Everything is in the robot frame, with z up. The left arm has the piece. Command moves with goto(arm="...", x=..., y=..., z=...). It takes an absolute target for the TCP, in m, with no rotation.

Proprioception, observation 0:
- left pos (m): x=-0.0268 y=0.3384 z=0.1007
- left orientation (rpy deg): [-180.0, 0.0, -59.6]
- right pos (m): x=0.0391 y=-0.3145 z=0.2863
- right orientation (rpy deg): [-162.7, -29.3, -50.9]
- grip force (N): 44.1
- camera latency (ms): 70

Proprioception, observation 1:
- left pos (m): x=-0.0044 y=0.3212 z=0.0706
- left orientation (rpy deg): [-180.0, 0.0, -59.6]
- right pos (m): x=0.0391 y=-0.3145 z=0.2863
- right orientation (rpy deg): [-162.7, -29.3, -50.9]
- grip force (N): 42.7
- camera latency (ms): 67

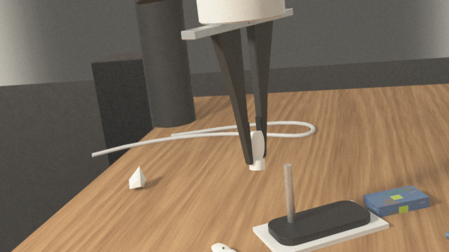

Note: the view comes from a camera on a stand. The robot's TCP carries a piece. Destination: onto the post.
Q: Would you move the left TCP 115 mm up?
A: goto(arm="left", x=-0.0044, y=0.3212, z=0.1856)
